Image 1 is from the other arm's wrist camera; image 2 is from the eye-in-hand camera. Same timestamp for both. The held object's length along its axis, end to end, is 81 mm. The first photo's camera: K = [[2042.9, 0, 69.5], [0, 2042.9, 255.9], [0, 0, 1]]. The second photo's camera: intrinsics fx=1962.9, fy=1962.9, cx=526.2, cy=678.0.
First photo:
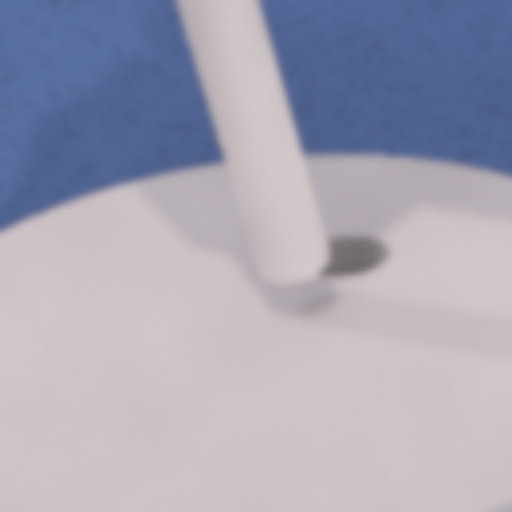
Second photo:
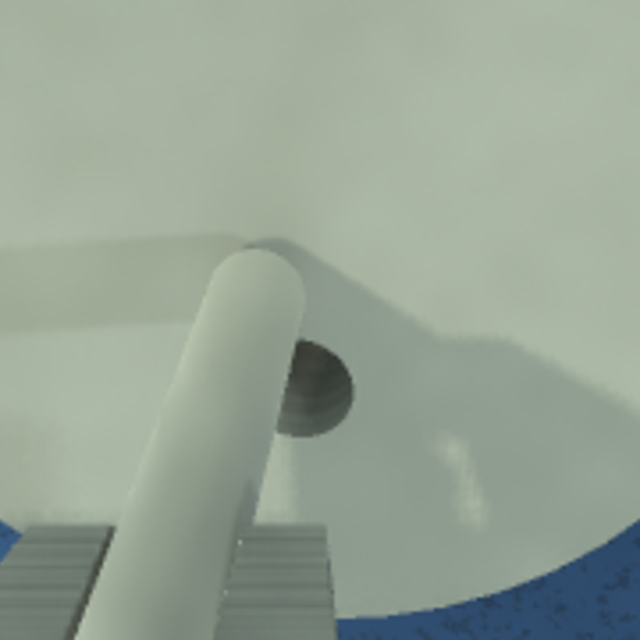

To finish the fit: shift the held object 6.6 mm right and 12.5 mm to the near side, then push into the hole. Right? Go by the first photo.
Not yet. That move goes the wrong way. Swing the held object's rear end 7° right and 7° to the far side, pivoting on its tip. Move the held object 6.6 mm right and 12.5 mm to the far side. Then guide it straight in.
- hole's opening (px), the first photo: [346, 255]
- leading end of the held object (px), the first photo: [295, 266]
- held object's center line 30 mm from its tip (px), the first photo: [237, 67]
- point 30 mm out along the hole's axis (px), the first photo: [322, 49]
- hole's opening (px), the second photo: [297, 389]
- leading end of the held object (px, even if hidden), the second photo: [258, 293]
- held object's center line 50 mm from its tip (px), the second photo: [191, 510]
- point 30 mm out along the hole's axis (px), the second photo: [262, 560]
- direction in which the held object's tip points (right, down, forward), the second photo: [-0.02, -0.49, 0.87]
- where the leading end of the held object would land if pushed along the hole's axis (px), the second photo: [265, 263]
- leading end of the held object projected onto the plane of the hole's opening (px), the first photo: [301, 307]
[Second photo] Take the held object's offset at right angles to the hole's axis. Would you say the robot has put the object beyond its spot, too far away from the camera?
No
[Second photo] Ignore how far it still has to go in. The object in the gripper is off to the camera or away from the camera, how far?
To the camera, 13.0 mm.
